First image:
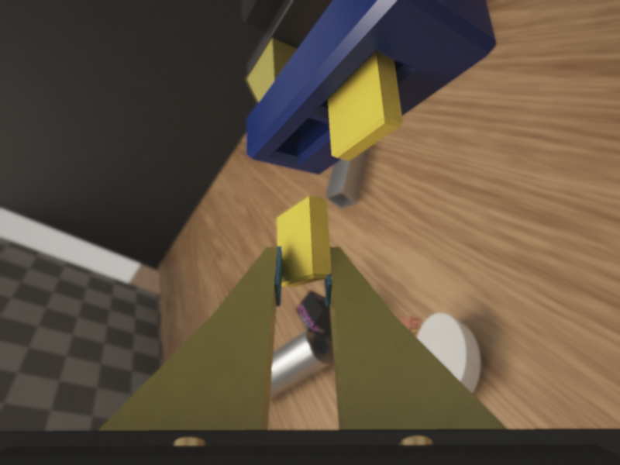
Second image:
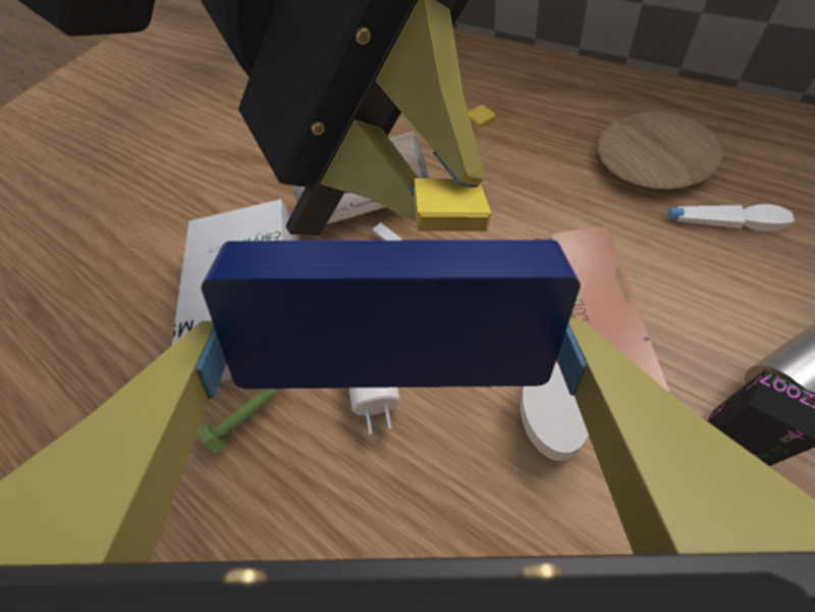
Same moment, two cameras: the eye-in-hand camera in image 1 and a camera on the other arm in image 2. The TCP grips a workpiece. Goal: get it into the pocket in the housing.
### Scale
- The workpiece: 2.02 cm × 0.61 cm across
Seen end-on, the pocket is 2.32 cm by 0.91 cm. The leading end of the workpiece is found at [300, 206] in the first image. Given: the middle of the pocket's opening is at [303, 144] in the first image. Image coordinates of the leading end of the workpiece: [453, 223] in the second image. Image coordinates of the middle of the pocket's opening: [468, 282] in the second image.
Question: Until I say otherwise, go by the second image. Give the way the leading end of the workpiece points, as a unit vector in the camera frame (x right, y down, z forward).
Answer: [0.02, 0.64, -0.77]

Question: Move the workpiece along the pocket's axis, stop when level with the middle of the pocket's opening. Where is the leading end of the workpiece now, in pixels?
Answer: [464, 272]

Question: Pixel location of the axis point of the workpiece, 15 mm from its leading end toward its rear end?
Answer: [448, 198]

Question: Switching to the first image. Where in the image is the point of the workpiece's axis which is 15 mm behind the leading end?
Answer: [302, 254]

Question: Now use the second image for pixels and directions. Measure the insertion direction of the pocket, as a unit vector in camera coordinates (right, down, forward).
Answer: [0.02, 0.64, -0.77]

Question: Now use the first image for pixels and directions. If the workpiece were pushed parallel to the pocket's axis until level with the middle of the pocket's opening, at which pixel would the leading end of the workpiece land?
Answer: [297, 140]

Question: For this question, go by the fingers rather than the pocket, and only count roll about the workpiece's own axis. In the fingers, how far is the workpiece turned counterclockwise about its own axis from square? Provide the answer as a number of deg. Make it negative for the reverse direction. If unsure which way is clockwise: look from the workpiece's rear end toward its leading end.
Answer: -30

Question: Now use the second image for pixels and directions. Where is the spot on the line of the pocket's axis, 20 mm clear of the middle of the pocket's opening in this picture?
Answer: [458, 238]

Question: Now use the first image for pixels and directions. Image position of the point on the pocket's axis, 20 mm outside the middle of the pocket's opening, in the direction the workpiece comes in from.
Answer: [305, 199]

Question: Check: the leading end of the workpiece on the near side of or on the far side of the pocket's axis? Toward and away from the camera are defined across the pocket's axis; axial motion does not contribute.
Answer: Near side

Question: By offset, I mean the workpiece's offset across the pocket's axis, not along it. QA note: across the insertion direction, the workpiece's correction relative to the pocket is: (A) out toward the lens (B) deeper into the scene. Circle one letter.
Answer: B
